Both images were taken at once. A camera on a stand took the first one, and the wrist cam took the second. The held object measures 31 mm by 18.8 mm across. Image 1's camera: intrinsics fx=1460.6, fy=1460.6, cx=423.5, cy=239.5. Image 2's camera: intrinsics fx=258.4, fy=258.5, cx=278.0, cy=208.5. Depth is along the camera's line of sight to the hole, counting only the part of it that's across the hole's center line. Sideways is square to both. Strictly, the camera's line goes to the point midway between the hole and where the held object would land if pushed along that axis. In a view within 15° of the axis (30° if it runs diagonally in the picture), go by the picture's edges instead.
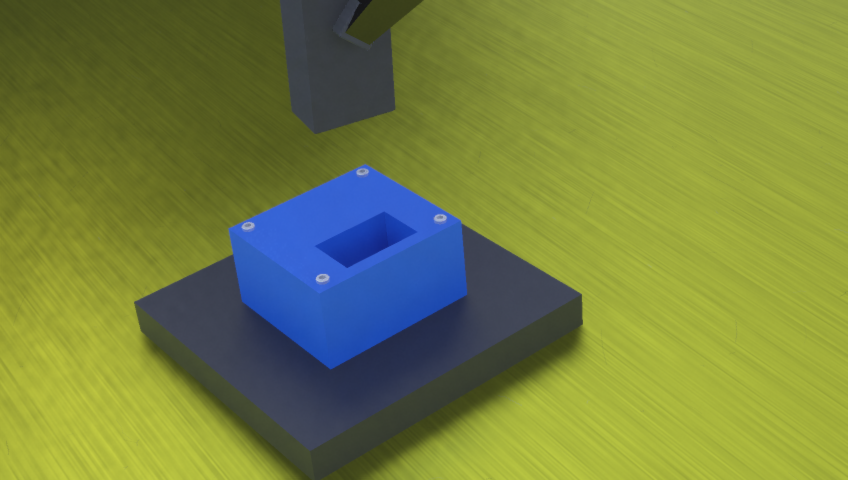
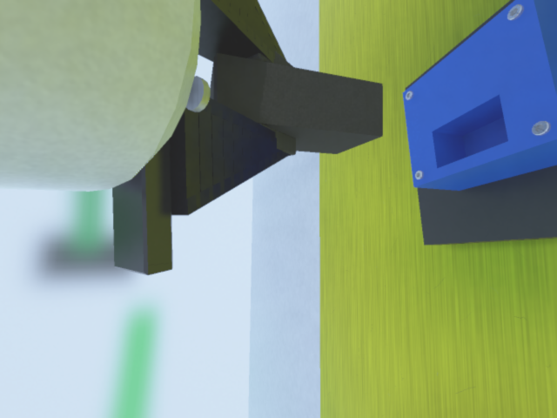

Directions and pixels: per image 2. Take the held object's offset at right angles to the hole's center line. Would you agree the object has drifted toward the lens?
No
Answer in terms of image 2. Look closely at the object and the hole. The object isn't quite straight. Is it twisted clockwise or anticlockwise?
clockwise
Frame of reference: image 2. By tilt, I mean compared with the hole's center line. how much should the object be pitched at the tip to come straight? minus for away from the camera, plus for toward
+2°
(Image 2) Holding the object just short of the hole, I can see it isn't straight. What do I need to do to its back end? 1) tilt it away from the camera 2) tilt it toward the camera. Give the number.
1
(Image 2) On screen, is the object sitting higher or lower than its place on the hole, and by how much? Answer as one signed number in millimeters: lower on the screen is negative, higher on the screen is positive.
-1.7 mm
